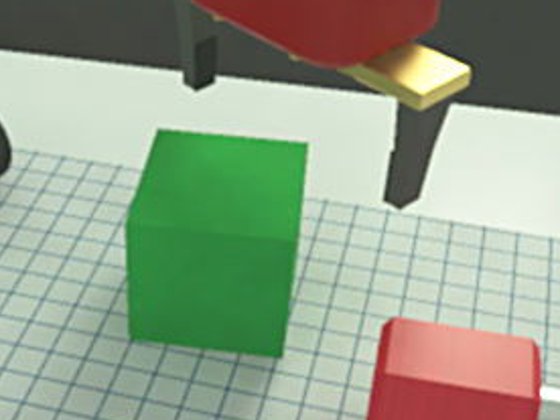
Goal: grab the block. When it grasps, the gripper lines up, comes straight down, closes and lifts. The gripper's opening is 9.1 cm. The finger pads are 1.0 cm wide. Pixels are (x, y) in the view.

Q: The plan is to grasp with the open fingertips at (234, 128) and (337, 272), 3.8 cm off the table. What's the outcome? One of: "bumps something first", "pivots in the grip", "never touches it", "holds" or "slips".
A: slips
